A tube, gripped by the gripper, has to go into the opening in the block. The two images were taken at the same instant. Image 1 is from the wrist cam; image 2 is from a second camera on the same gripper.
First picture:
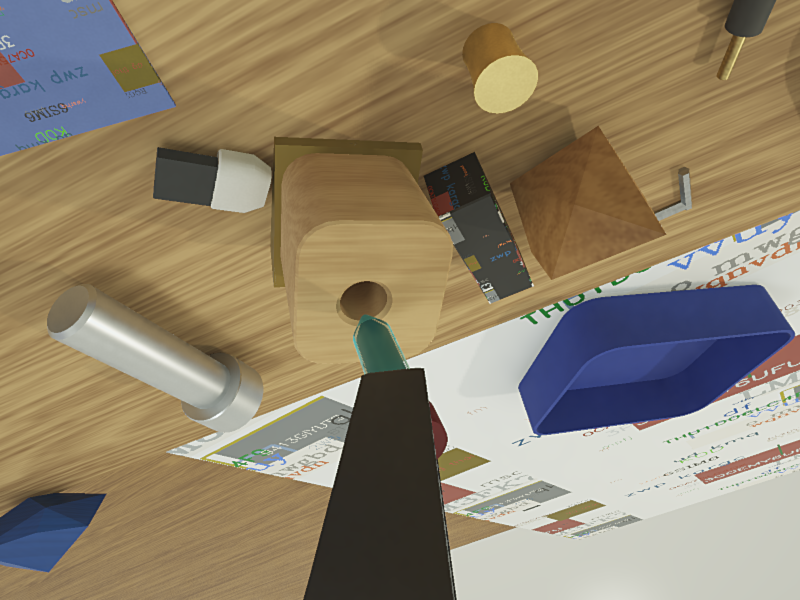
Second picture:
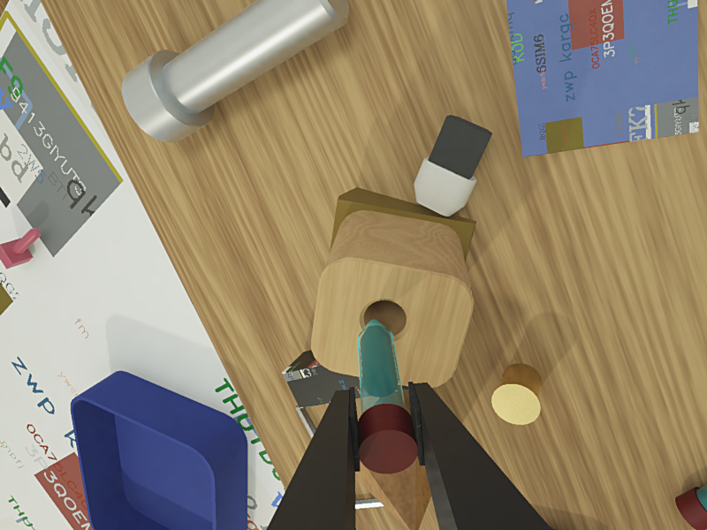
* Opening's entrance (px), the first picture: (364, 303)
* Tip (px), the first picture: (365, 318)
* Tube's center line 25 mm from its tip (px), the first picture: (385, 366)
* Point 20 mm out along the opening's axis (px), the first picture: (379, 347)
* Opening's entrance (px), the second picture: (384, 321)
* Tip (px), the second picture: (373, 323)
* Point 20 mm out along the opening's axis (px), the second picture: (381, 356)
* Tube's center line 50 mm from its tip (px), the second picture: (386, 436)
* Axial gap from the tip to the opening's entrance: 3 mm
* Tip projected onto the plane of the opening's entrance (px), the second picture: (374, 319)
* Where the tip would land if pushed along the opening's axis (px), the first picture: (363, 313)

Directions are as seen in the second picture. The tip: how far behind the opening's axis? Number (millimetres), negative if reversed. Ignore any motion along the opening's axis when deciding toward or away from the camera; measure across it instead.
0

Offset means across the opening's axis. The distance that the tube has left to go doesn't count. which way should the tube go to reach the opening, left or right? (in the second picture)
right

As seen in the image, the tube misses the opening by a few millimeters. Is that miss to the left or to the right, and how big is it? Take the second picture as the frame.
To the left, 4 mm

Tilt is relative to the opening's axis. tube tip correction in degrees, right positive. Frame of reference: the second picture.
7.7

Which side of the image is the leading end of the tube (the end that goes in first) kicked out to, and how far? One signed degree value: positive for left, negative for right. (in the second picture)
7.7°

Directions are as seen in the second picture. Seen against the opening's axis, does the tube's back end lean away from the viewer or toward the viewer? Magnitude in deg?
Away, 0.4°
